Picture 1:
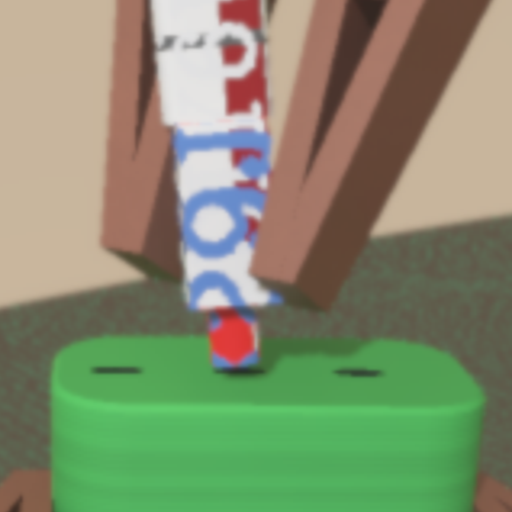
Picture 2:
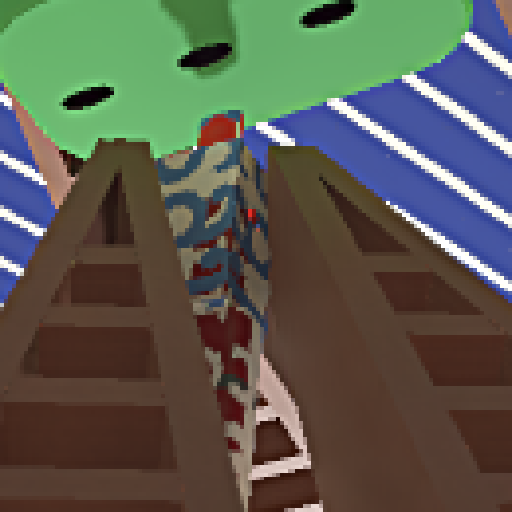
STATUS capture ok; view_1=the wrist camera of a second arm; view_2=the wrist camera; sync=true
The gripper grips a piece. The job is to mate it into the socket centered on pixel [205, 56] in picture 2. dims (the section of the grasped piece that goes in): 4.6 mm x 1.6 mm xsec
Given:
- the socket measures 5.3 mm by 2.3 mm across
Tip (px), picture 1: (235, 363)
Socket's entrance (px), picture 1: (239, 371)
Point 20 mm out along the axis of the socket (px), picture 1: (246, 174)
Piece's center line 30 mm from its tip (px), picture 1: (212, 49)
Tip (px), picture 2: (222, 118)
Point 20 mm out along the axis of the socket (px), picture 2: (209, 225)
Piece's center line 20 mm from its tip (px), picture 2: (205, 294)
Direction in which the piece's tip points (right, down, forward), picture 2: [0.16, -0.79, 0.59]
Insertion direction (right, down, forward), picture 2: [0.07, -0.77, 0.63]
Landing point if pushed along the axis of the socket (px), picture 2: (221, 98)
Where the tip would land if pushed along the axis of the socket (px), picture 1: (234, 388)
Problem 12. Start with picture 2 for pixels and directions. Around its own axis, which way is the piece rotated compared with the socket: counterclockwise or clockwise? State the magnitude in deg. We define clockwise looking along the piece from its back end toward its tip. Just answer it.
0°
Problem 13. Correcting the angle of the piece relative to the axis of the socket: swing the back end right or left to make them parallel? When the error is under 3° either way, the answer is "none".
Right
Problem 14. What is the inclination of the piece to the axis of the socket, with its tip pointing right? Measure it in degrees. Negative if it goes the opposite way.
5
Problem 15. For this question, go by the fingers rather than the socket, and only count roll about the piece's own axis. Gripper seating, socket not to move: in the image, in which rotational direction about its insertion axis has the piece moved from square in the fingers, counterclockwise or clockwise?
Counterclockwise
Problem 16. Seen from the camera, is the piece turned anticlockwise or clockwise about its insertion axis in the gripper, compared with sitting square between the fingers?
Anticlockwise
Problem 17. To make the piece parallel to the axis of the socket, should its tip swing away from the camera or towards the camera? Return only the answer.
Away
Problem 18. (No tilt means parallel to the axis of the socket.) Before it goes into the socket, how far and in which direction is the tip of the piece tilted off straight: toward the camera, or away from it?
2° toward the camera
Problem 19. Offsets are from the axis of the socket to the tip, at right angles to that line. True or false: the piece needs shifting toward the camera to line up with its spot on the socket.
True
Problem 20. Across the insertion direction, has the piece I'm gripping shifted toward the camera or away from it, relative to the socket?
It has shifted away from the camera.
